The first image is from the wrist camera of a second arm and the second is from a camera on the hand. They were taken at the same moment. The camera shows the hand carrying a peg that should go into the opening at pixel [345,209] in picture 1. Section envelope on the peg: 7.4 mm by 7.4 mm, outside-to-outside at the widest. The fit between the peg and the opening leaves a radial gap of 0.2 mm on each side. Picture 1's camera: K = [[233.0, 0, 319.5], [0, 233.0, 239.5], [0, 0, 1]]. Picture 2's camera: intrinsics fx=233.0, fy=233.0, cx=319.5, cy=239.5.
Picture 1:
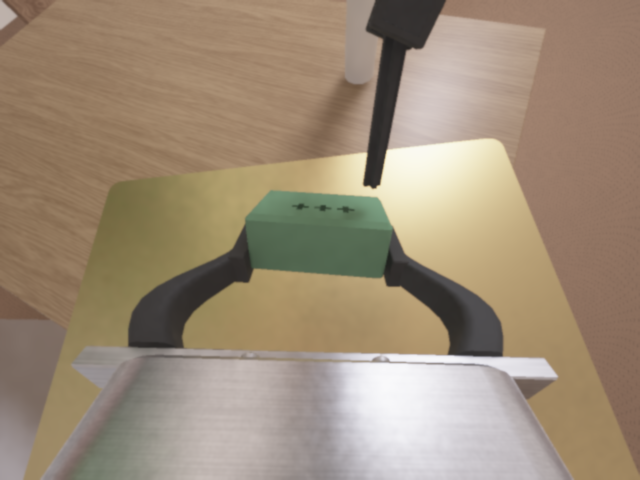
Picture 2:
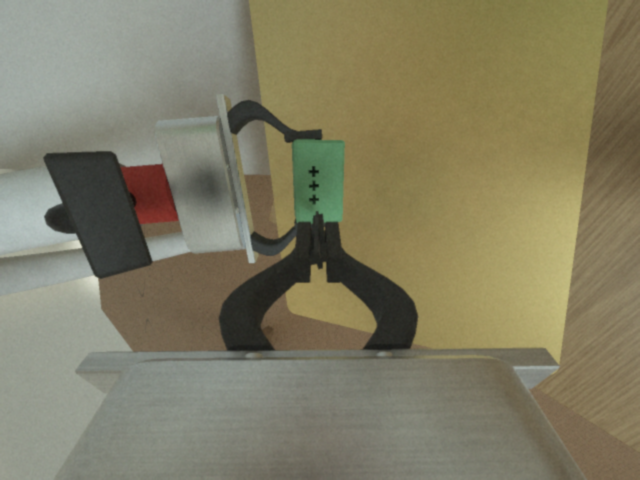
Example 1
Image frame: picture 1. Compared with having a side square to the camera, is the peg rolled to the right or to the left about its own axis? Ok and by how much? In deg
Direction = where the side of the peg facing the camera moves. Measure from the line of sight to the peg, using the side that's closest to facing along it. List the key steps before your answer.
Across its leading end, its midline runs from (363, 185) to (379, 184)
Square to the camera, that would run from (362, 184) to (380, 186)
So it's rolled about 23° to the right
Final answer: 23 degrees right
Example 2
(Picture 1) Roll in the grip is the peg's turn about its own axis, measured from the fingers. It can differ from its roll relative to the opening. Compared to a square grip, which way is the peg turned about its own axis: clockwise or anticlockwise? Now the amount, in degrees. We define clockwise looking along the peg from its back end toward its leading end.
14 degrees anticlockwise
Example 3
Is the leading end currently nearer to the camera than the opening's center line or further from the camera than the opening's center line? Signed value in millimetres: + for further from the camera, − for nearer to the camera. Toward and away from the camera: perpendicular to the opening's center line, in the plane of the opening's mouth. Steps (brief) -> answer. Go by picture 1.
Picture 1: leading end at (371, 185), opening at (345, 209)
Picture 2: leading end at (318, 215), opening at (314, 199)
Let g be the gap along the axis, d the offset away from picture 1's camera, and s the offset to the right in picture 1
s ≈ 9.9 mm
In picture 1 it looks 11.1 mm out along the axis: 0.93 g + 0.36 d - 0.02 s = 11.1
In picture 2 it looks -5.9 mm across the axis (right is positive): 0.68 d - 0.74 s = -5.9
Solving: g = 11.3 mm, d = 2.1 mm
Final answer: 2.1
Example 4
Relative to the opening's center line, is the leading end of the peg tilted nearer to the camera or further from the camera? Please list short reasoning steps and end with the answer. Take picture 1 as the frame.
If it were straight, the peg would be seen about 75° from end-on
It's seen about 65° from end-on
Its back end leans 75 - 65 = 10° nearer to the camera, so its leading end points further from the camera
Final answer: further
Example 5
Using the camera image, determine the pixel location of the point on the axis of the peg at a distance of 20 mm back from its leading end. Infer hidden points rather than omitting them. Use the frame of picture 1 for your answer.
(379, 136)
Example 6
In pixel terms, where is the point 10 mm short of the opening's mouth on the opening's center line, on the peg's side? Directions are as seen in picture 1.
(347, 187)
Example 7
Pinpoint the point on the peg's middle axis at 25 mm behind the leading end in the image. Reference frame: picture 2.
(318, 224)
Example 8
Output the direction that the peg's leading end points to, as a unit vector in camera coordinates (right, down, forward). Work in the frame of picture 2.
[-0.01, -0.33, 0.94]
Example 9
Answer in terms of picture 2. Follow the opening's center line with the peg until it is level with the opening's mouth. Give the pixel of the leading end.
(315, 212)
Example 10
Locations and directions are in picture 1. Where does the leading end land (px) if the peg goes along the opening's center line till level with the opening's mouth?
(367, 209)
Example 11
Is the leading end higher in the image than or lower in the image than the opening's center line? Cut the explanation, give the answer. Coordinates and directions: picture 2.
lower
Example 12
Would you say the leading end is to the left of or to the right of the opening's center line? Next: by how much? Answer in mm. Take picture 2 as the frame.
1.1 mm right
